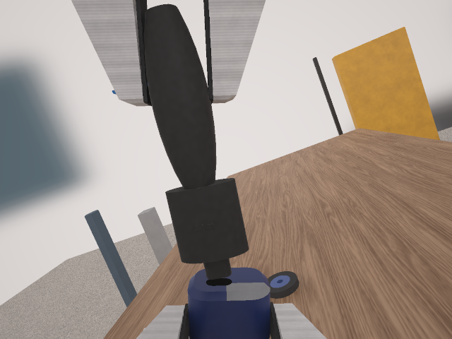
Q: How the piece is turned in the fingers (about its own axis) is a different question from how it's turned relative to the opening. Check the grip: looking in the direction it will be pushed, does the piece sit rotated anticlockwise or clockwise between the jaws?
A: It sits rotated clockwise between the jaws.

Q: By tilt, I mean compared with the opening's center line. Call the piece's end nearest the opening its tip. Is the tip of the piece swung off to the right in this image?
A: Yes.

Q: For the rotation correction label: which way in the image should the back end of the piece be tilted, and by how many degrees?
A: Right, 10.4°

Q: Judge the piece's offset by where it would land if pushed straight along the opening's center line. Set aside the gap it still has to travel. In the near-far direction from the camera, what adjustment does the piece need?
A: Move it farther from the camera.

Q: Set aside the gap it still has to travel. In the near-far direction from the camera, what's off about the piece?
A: It's too near the camera.

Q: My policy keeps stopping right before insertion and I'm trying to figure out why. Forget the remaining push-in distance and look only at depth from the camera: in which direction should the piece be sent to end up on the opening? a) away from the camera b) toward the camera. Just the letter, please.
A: a
